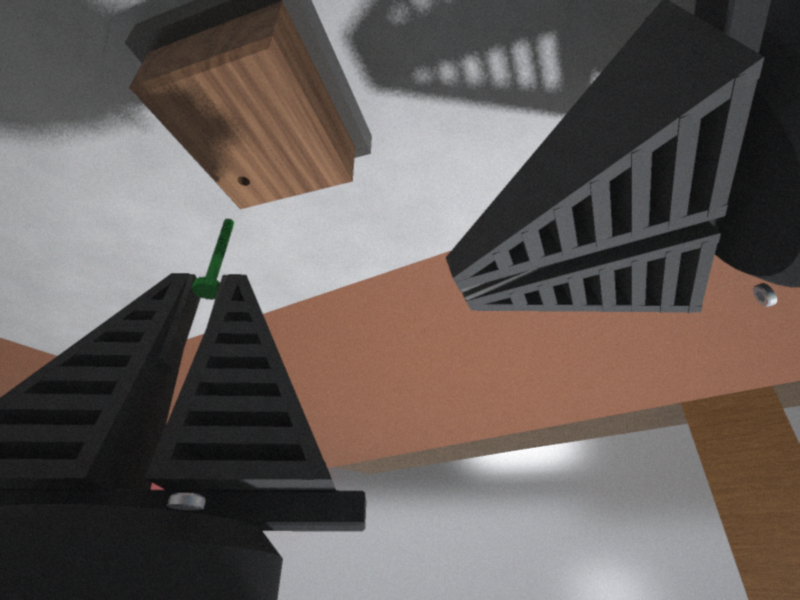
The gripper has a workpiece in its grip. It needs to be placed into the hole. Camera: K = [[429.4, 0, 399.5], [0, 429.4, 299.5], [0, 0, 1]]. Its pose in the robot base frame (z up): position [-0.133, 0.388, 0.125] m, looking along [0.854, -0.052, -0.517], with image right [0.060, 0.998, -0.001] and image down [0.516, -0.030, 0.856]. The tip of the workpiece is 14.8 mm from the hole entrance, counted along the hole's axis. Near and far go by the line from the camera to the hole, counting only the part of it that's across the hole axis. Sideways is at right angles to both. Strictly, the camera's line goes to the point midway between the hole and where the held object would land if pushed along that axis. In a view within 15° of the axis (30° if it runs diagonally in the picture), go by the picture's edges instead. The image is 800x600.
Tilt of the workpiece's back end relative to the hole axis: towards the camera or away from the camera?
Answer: Towards
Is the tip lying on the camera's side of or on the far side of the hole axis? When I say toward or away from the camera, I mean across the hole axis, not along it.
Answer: Far side
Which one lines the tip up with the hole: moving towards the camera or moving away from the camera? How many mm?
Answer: Towards, 2 mm
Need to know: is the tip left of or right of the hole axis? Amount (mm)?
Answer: Left, 1 mm
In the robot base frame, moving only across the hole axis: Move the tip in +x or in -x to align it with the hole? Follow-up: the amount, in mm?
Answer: -x, 1 mm
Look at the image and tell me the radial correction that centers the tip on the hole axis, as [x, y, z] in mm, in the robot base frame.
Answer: [-1.5, 1.9, 0.0]
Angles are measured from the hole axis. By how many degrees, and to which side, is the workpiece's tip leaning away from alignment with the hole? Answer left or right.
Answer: 2 degrees, right
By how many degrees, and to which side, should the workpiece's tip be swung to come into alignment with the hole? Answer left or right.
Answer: 2 degrees, left
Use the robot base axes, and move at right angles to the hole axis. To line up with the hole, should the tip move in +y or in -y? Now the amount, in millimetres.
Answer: +y, 2 mm
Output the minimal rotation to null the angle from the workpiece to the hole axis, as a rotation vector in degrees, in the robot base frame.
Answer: [0, 4, 0]
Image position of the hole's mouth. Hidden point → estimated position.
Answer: [243, 181]
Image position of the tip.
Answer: [229, 221]
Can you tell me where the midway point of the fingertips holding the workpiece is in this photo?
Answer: [213, 281]
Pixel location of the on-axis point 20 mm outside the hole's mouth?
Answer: [230, 231]
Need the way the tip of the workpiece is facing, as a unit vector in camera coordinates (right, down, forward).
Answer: [0.00, -0.81, 0.58]
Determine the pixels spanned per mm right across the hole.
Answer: 3.6
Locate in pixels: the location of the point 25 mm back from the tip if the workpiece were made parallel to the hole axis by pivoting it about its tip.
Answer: [209, 294]
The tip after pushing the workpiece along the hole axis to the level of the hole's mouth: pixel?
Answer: [239, 185]
